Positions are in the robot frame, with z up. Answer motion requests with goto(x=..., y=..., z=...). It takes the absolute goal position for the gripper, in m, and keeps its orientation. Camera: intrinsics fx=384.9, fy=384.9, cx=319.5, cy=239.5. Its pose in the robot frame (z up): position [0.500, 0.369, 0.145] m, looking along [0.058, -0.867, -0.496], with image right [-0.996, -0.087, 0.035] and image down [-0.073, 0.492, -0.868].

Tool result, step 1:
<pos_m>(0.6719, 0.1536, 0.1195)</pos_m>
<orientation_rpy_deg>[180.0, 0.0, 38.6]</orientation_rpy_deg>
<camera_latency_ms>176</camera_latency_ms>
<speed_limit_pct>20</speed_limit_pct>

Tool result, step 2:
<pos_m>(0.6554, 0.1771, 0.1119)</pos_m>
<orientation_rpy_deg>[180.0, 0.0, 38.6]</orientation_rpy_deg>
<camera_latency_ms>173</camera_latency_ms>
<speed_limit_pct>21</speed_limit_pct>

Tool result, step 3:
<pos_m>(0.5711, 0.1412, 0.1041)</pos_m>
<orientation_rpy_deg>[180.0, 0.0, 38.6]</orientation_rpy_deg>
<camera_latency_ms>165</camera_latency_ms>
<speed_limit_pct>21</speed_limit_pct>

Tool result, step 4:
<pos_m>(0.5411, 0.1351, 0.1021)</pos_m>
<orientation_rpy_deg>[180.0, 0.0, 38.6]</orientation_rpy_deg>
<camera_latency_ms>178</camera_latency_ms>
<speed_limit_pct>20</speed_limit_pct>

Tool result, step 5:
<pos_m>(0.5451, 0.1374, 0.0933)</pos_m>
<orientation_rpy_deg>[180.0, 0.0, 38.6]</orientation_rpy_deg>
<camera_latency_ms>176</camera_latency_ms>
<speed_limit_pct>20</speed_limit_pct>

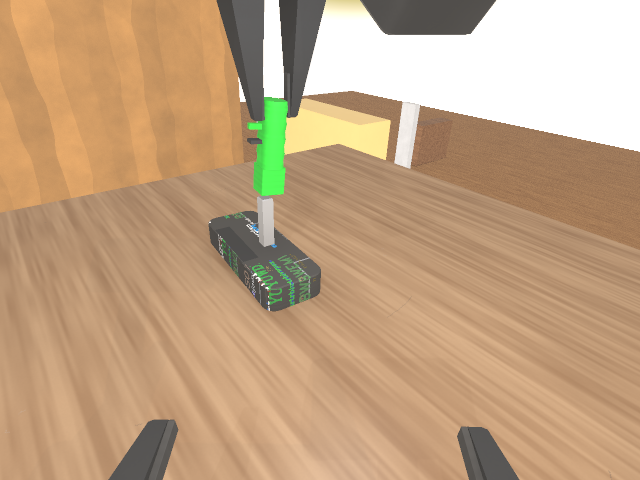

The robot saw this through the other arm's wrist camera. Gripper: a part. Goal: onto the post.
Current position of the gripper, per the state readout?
(0.5451, 0.1374, 0.0933)
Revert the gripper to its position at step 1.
goto(x=0.6719, y=0.1536, z=0.1195)
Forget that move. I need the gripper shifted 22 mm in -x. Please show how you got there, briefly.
Now at (0.5451, 0.1374, 0.0933)
Move by (-0.0220, 0.0000, 0.0000)
x: 0.5451 - 0.0220 = 0.5231
y: 0.1374 + 0.0000 = 0.1374
z: 0.0933 + 0.0000 = 0.0933
Answer: goto(x=0.5231, y=0.1374, z=0.0933)
